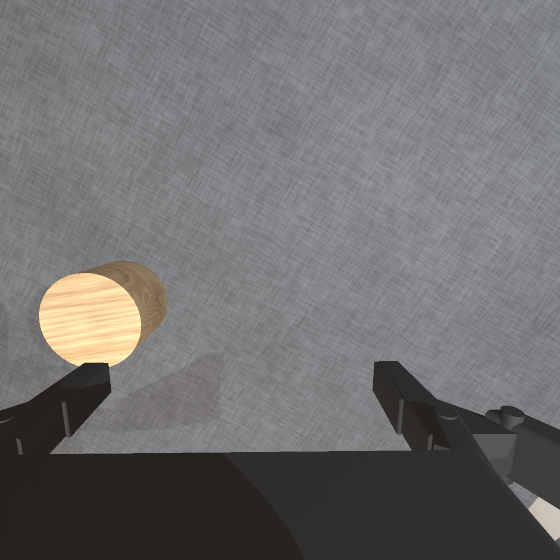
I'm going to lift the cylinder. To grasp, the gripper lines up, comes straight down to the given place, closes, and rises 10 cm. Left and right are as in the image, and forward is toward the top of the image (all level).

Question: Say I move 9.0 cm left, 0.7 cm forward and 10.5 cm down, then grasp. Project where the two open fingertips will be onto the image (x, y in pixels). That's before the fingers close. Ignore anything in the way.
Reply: (45, 285) and (182, 285)

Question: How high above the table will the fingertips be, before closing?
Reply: 1.3 cm

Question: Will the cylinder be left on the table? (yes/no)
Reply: no
